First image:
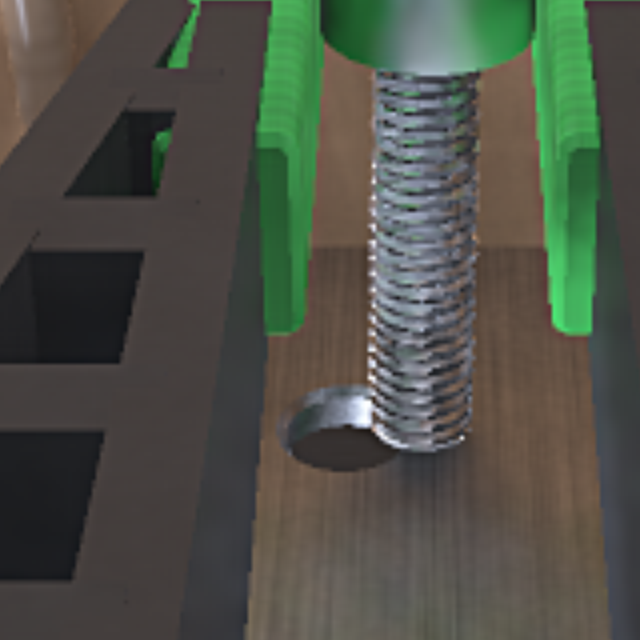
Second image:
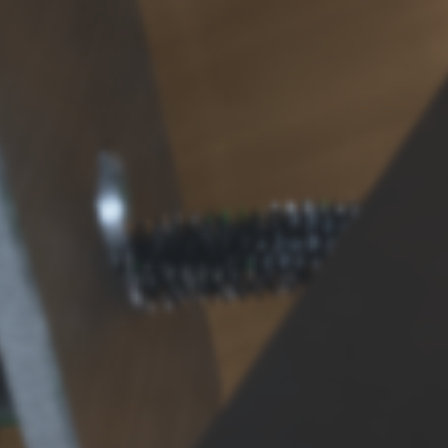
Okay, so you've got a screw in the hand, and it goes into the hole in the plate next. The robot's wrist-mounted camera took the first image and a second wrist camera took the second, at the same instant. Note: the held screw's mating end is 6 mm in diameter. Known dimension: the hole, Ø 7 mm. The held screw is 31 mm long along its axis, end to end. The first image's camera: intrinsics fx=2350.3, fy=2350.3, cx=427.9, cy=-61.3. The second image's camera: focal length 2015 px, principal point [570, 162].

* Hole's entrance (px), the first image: [346, 427]
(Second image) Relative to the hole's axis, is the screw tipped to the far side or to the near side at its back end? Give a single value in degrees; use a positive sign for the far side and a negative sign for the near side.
2
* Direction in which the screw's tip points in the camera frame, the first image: [-0.02, 0.91, 0.40]
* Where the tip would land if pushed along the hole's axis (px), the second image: [130, 267]
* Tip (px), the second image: [134, 267]
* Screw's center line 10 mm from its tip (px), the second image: [298, 248]
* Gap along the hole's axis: 0.2 mm
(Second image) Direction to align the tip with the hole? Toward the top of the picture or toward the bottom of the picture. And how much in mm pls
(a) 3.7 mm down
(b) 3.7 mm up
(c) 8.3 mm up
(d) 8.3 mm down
b
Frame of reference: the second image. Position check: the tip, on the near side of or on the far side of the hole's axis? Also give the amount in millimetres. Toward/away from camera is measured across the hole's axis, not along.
Far side, 2.1 mm
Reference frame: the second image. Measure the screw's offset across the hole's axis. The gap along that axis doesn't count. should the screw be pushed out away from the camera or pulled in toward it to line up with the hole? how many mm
pulled in toward the camera, 2.1 mm
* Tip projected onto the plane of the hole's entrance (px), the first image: [420, 427]
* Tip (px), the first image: [420, 423]
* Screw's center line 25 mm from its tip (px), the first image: [427, 31]
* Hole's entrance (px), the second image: [115, 207]
